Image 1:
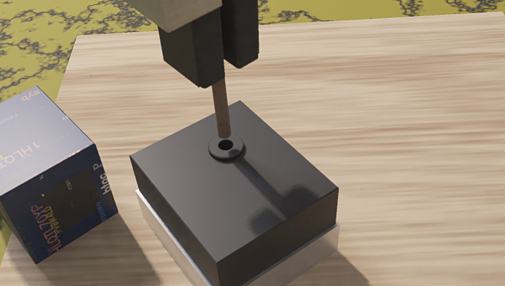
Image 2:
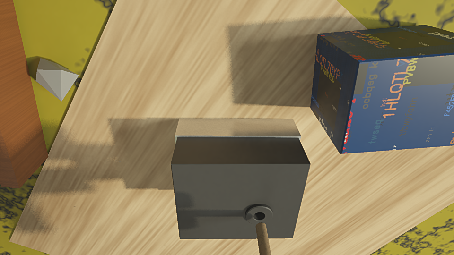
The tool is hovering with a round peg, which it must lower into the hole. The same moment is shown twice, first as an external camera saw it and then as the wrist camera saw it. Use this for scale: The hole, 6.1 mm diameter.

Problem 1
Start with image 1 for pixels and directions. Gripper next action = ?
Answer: It's lined up and straight, so guide it straight in.
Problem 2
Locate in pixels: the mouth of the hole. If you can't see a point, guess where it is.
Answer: (225, 144)
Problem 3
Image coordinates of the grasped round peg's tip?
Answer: (224, 135)
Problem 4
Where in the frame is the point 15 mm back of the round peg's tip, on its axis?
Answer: (221, 106)
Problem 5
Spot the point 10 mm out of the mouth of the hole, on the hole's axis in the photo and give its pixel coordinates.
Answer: (223, 126)
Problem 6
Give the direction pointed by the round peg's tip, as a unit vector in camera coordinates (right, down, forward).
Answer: [0.06, 0.70, 0.71]
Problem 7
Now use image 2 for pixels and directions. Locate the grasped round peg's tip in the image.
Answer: (260, 225)
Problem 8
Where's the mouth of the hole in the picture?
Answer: (259, 216)
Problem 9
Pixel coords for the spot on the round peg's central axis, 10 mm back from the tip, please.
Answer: (263, 243)
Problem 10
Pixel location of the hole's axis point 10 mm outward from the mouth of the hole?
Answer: (261, 233)
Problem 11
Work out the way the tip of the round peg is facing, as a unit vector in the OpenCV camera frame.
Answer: [-0.02, -0.52, 0.86]
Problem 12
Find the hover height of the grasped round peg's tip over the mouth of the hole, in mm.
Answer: 5.4
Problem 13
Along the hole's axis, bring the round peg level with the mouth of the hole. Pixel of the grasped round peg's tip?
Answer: (259, 216)
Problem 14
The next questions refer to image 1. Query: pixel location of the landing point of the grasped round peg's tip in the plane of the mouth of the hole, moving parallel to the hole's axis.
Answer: (225, 144)
